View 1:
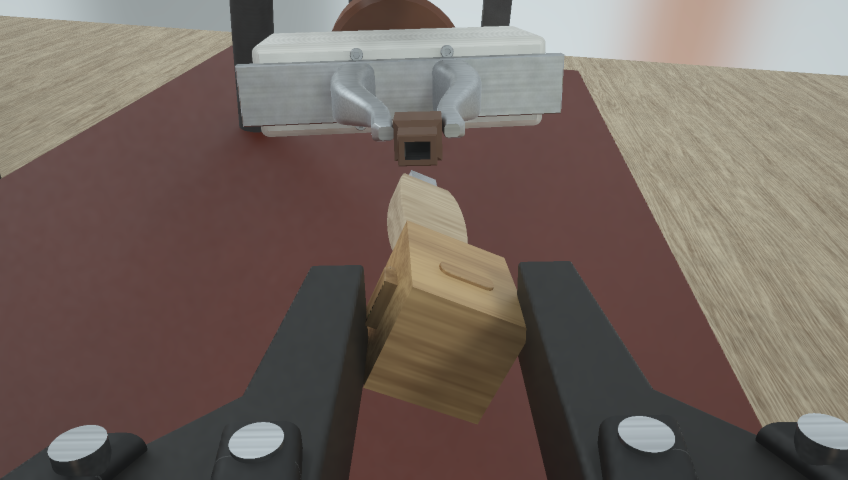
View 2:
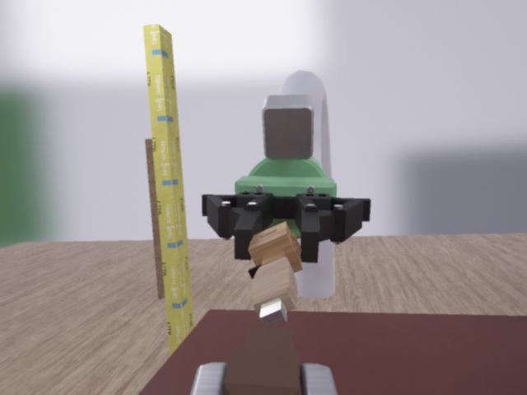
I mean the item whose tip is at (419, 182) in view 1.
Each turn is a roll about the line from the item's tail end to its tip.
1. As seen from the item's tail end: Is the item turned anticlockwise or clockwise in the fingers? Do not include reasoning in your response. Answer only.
Clockwise
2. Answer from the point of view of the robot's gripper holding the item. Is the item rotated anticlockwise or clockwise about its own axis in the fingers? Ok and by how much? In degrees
25° clockwise
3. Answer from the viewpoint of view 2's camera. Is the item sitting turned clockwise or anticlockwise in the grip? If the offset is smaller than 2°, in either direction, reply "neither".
Anticlockwise
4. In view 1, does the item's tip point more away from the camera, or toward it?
Away
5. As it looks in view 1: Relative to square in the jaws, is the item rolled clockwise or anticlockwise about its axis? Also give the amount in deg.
25° clockwise
